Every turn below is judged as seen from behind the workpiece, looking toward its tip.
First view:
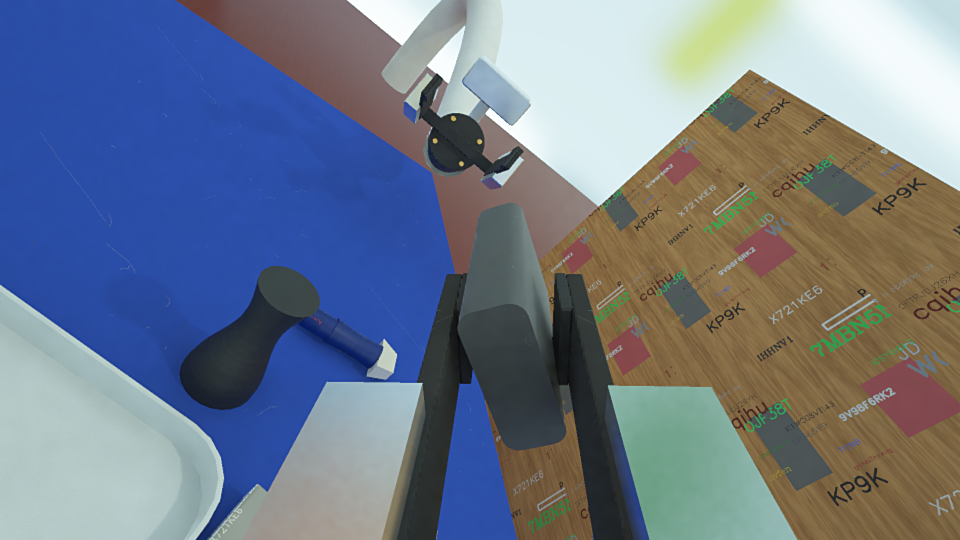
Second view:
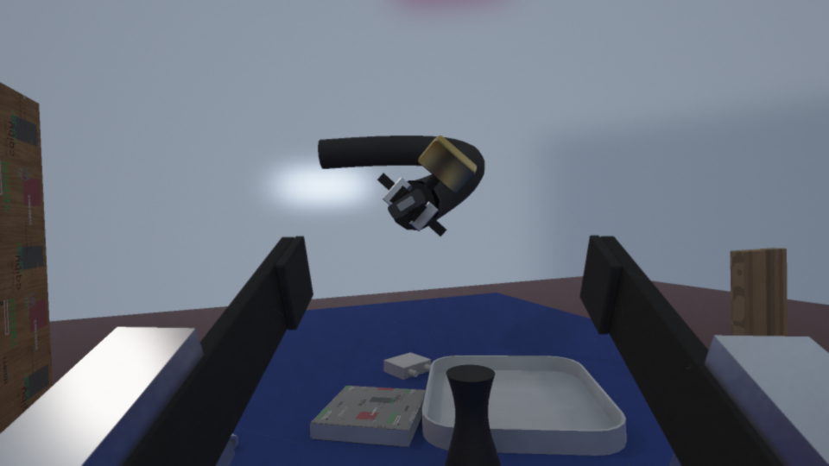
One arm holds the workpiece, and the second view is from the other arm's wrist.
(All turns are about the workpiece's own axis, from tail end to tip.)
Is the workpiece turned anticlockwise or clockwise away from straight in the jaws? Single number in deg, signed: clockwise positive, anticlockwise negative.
-17

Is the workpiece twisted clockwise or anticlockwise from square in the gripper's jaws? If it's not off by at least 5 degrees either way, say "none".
anticlockwise

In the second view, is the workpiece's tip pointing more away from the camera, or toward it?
toward
